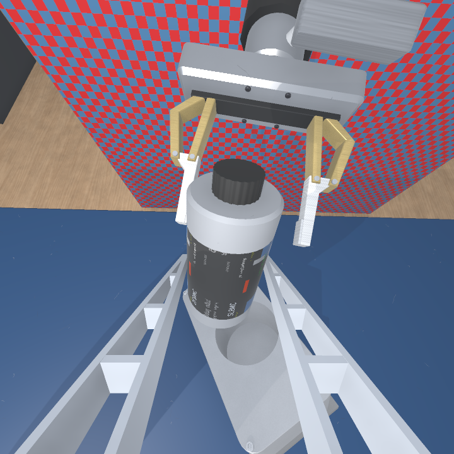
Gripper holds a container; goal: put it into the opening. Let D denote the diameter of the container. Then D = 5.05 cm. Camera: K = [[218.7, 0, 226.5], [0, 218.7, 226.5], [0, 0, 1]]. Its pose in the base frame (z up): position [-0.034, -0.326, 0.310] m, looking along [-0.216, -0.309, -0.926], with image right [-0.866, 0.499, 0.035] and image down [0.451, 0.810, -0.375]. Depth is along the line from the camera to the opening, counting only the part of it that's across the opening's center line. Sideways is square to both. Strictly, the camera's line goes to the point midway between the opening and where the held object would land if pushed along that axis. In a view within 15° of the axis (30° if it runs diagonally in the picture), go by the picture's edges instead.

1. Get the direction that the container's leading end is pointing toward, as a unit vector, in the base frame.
[0.30, 0.37, -0.88]
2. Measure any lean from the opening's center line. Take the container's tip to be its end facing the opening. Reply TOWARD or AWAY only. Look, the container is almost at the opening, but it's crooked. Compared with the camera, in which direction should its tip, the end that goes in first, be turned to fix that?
TOWARD
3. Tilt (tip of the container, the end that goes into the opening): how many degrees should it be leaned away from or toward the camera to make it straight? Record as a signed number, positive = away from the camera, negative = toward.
-7°
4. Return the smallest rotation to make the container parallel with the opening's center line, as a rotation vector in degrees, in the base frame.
[9, 15, 9]
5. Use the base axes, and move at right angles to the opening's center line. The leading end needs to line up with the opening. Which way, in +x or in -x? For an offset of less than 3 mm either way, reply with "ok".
-x
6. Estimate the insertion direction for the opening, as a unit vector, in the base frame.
[0.00, 0.53, -0.85]
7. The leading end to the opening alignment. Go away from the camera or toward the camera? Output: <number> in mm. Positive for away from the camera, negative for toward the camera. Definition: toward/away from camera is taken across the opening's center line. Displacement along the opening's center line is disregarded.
-6
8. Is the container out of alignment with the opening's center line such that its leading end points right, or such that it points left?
Left
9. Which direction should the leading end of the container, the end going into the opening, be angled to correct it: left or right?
right
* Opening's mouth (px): [246, 329]
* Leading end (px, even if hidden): [219, 298]
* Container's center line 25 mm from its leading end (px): [222, 279]
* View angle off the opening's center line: 26°
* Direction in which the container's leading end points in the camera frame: [-0.11, 0.76, 0.64]
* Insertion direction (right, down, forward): [0.24, 0.75, 0.62]
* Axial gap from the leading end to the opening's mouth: 52 mm
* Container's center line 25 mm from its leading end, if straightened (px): [210, 279]
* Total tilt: 20°
